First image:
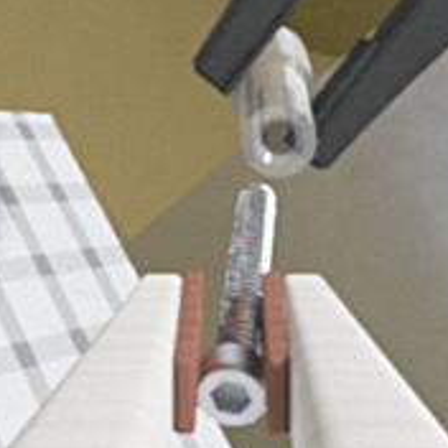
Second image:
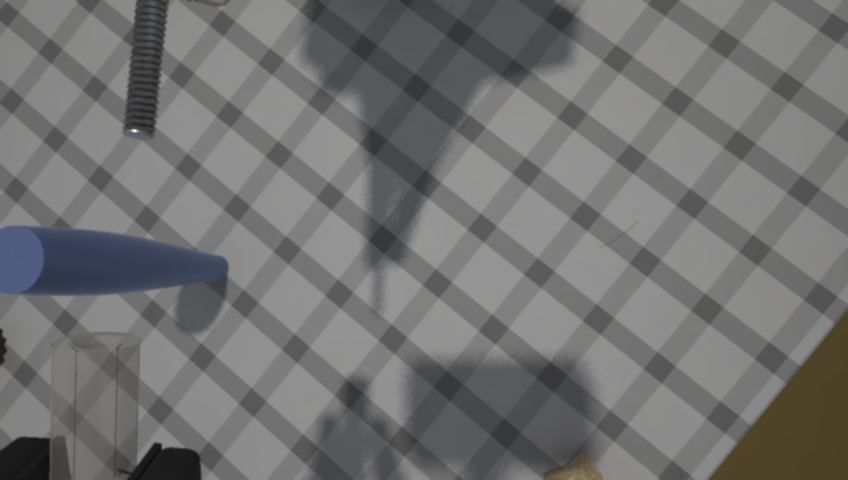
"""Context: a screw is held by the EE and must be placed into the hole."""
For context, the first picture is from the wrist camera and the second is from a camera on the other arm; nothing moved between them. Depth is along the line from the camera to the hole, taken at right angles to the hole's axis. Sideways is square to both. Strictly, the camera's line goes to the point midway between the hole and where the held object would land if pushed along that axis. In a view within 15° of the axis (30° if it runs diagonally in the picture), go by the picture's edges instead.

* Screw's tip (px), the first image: (257, 198)
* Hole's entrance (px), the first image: (278, 141)
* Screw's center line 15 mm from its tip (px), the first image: (246, 284)
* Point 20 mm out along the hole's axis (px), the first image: (286, 202)
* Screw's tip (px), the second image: (138, 136)
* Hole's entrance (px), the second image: (97, 341)
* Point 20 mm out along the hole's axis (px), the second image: (100, 190)
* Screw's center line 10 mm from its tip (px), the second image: (146, 60)
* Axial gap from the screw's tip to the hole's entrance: 27 mm
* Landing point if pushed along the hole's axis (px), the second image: (133, 345)
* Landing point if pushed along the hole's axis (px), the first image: (252, 115)
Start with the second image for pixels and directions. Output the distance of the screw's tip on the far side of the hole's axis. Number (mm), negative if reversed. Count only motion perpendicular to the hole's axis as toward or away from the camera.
-3
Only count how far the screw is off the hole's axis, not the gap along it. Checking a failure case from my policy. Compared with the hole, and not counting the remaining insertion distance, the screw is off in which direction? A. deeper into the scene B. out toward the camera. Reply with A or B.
B
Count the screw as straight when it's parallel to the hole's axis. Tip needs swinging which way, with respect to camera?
Away from the camera.
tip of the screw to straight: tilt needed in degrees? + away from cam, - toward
+9°
